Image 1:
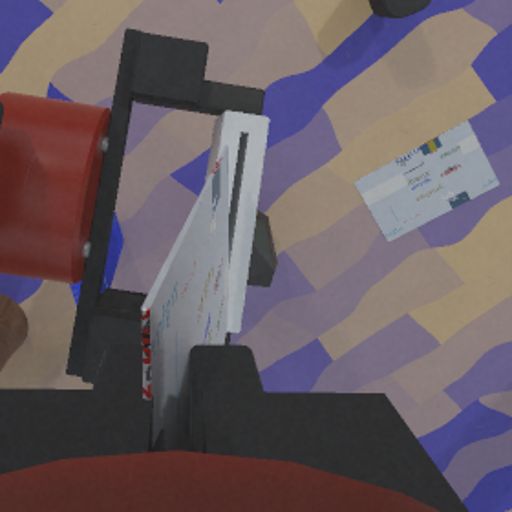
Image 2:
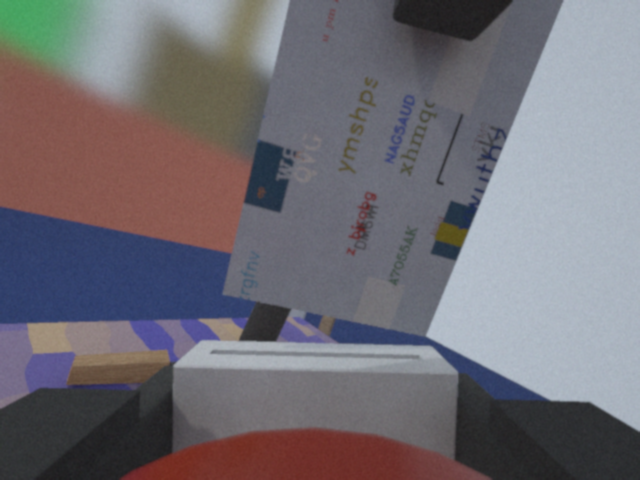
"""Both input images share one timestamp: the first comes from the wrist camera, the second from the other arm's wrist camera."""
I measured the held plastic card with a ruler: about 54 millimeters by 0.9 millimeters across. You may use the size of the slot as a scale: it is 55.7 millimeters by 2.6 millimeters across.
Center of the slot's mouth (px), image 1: [232, 219]
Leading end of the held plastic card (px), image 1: [226, 235]
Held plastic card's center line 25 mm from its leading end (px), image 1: [216, 276]
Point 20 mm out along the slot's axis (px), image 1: [241, 229]
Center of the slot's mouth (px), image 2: [316, 354]
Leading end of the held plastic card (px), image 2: [330, 316]
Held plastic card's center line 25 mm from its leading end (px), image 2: [361, 222]
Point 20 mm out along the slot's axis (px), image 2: [318, 279]
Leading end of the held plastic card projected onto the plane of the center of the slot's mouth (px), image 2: [329, 359]
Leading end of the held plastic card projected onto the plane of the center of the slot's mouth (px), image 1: [223, 229]

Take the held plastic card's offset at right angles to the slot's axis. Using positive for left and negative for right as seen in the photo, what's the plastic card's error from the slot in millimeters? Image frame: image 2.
-3.5 mm

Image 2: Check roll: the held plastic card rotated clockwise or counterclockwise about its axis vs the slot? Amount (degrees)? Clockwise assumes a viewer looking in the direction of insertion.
Counterclockwise, 8 degrees

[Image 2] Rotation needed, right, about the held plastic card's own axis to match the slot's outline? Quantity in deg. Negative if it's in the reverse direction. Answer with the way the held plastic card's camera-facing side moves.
-8

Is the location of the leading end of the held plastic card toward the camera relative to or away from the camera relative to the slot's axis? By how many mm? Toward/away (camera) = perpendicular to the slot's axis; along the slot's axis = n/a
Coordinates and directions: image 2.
Toward, 2.3 mm

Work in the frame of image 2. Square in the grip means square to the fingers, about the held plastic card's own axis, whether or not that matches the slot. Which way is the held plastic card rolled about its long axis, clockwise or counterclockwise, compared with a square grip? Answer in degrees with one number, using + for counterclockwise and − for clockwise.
1

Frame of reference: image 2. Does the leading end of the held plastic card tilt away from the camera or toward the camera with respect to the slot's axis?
Away

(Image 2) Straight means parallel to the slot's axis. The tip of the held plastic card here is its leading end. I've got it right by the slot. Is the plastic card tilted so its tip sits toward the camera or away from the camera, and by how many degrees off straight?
Tip away from the camera, 10°

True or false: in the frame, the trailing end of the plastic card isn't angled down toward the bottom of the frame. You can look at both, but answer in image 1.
False

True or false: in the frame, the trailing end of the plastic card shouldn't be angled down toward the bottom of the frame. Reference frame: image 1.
True
